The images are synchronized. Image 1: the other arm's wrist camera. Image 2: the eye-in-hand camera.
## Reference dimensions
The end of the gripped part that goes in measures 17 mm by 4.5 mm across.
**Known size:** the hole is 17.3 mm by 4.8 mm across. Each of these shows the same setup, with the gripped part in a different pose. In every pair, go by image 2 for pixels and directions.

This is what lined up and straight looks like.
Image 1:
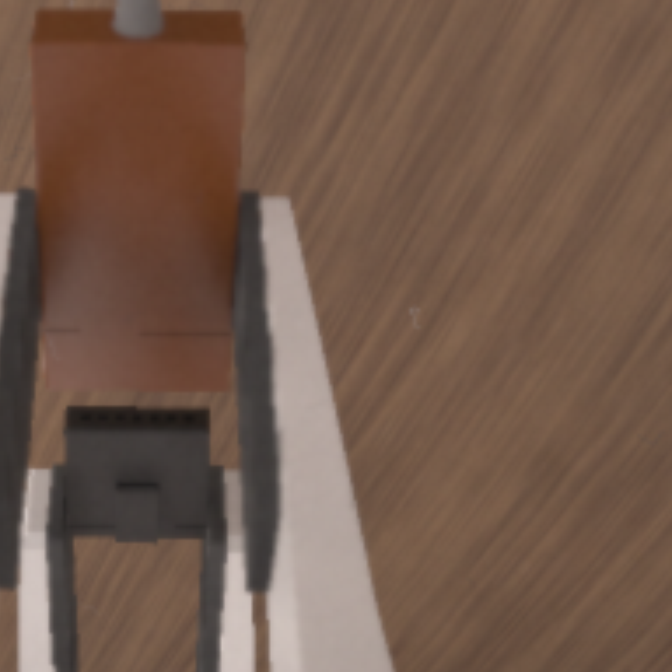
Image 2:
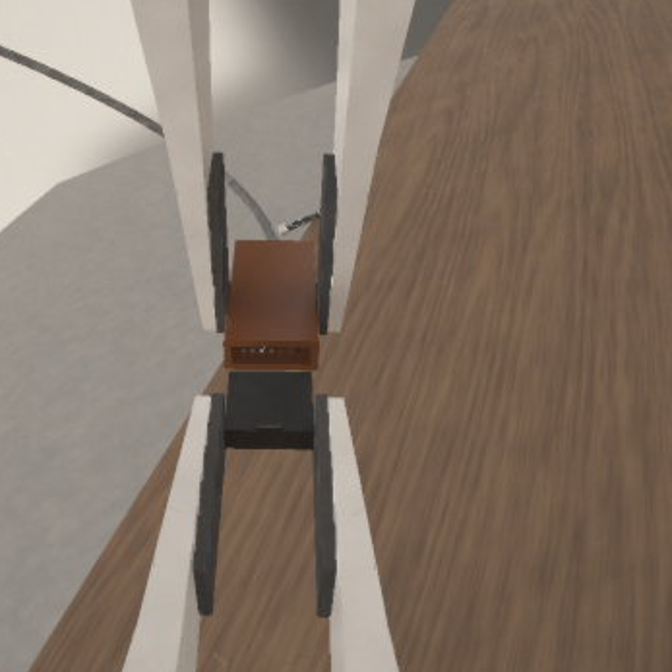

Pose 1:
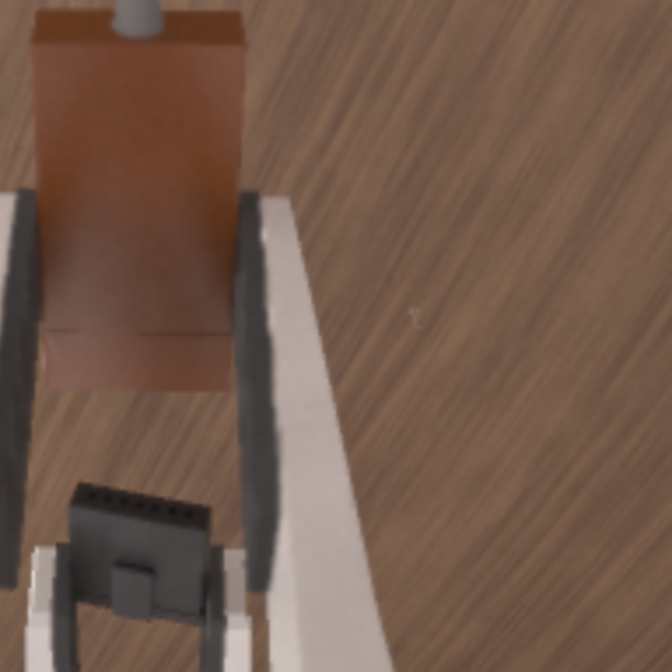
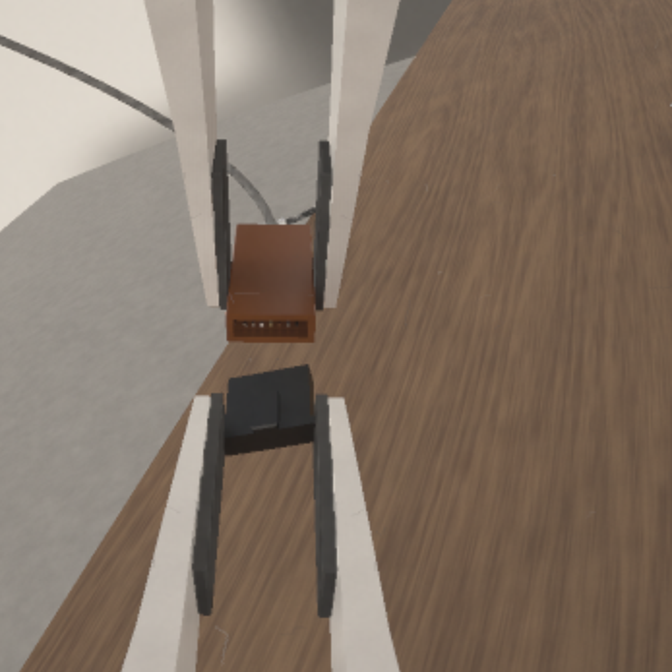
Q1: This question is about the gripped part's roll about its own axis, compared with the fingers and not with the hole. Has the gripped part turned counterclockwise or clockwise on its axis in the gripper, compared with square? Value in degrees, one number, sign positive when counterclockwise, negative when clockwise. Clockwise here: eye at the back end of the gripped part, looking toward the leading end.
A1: +14
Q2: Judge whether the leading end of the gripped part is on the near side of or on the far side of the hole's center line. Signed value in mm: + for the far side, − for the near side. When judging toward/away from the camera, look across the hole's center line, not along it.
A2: -2.1
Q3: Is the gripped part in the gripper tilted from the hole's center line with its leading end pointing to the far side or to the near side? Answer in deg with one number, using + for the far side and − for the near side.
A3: 0
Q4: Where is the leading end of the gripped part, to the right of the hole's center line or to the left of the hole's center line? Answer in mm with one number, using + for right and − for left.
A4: +0.3
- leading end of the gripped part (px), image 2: (270,378)
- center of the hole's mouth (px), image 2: (270,328)
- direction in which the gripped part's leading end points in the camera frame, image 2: [0.02, -0.60, 0.80]
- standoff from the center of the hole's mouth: 20.1 mm
